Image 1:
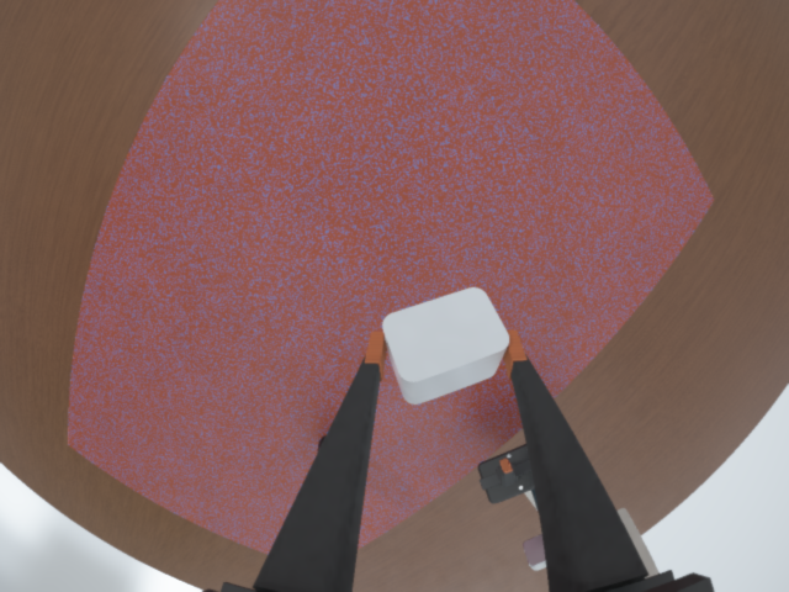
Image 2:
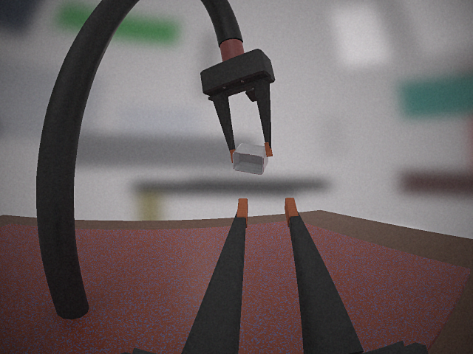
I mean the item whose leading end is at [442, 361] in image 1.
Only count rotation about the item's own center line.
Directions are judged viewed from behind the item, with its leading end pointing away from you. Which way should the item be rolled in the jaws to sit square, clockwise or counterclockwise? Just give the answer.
Clockwise

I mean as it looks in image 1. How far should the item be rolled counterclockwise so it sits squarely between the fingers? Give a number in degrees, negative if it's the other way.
-20
